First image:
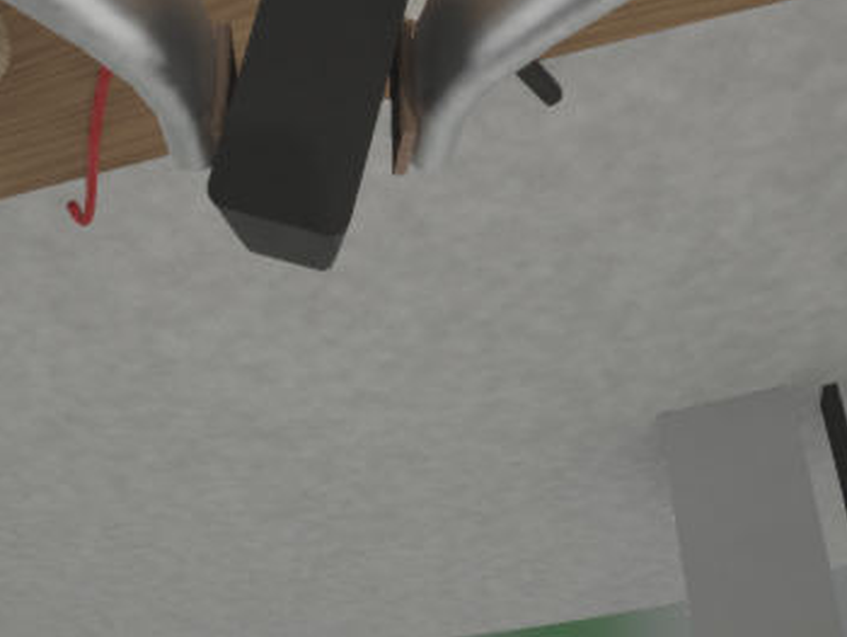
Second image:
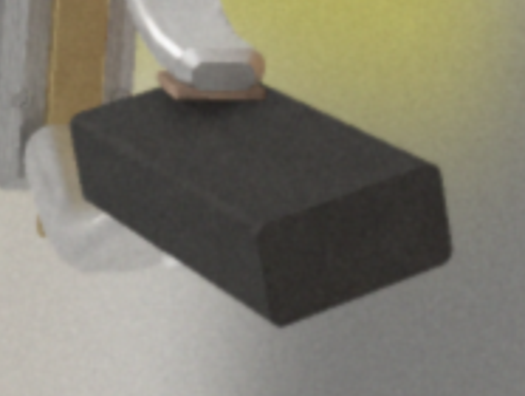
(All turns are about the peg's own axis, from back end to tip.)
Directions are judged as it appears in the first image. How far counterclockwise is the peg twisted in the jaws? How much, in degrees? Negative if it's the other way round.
-15

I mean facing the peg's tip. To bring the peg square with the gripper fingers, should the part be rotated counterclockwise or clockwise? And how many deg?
15 deg clockwise

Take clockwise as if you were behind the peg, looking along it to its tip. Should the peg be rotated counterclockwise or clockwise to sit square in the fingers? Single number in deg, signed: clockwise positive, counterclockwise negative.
-15

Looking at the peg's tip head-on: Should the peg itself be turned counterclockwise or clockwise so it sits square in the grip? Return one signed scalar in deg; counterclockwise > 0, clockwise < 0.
-15
